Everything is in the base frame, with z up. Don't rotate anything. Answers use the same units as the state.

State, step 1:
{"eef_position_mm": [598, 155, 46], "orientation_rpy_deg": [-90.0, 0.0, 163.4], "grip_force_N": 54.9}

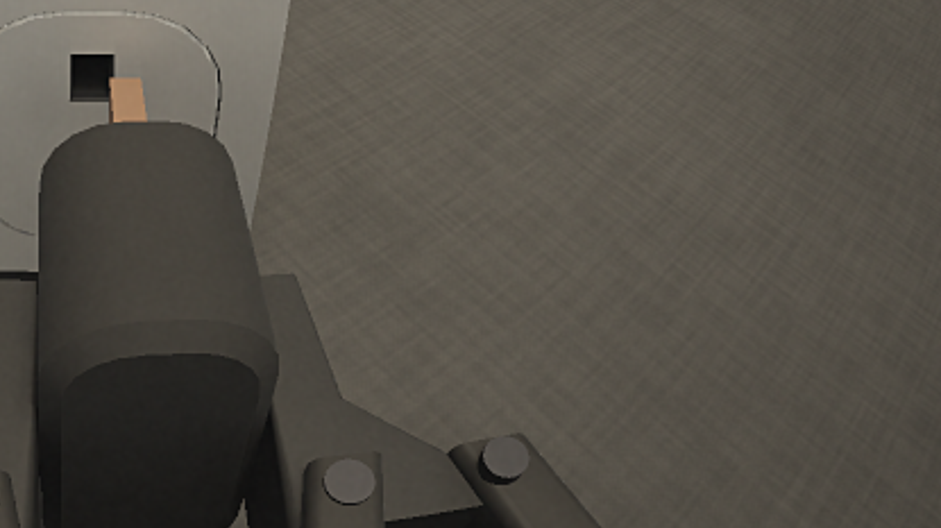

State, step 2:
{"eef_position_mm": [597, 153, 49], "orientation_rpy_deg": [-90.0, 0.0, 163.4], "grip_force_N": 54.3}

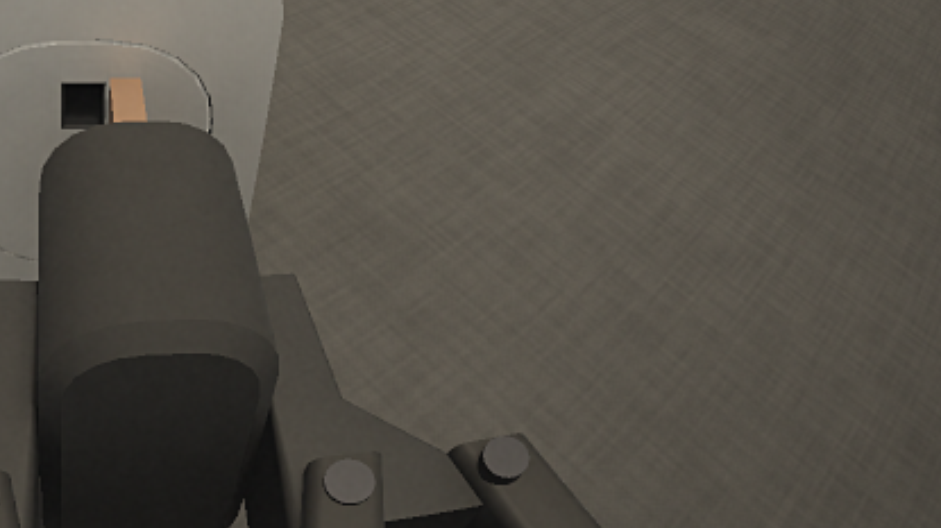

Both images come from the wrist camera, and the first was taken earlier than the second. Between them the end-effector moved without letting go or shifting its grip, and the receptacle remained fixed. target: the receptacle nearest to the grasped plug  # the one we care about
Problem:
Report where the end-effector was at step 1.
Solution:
[598, 155, 46]
